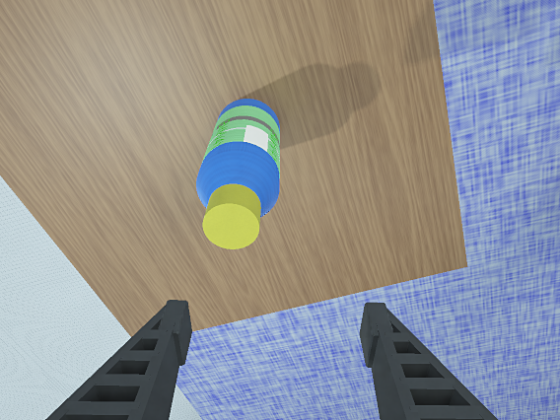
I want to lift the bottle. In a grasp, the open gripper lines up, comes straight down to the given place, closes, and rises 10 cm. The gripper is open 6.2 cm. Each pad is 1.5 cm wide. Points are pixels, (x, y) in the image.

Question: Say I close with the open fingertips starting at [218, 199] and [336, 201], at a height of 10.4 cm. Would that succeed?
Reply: No.
